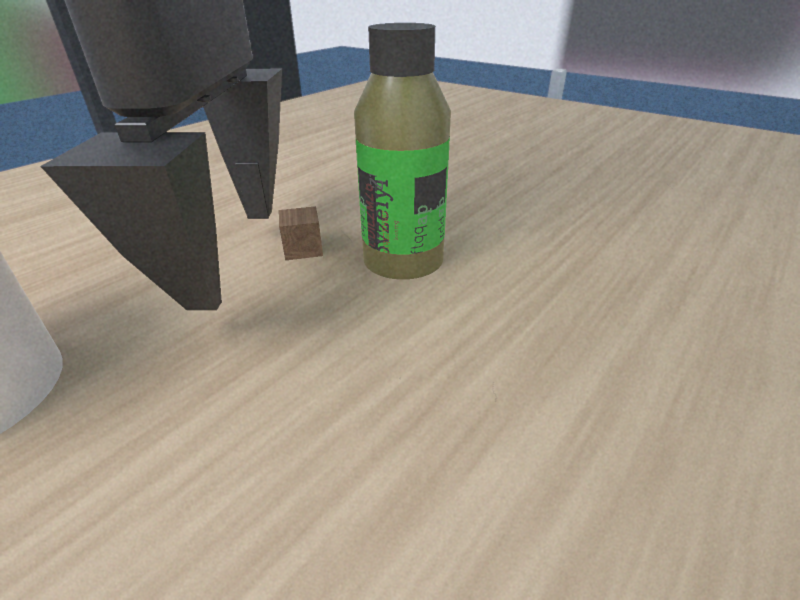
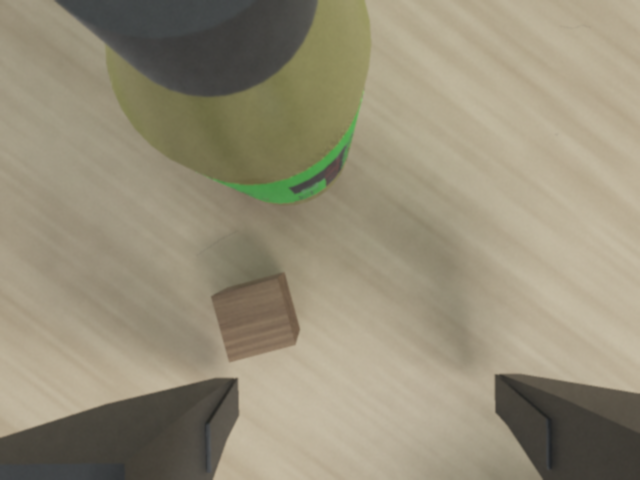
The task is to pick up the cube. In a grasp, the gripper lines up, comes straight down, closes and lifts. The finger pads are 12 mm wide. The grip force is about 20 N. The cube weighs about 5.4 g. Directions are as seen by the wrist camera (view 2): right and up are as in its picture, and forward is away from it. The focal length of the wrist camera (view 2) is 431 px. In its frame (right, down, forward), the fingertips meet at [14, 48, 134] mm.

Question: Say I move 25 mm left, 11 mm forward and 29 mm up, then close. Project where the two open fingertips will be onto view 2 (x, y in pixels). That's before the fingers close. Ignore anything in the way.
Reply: [170, 298] and [406, 293]

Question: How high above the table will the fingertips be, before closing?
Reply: 5 mm

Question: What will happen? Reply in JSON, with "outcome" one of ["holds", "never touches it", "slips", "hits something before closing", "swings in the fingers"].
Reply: {"outcome": "holds"}

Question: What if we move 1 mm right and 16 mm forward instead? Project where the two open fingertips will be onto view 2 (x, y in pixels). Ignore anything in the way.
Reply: [251, 380] and [480, 376]

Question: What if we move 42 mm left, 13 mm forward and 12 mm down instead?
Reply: [123, 417] and [354, 414]

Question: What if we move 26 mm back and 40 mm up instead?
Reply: [219, 276] and [536, 269]

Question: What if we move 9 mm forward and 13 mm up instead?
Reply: [244, 348] and [483, 344]
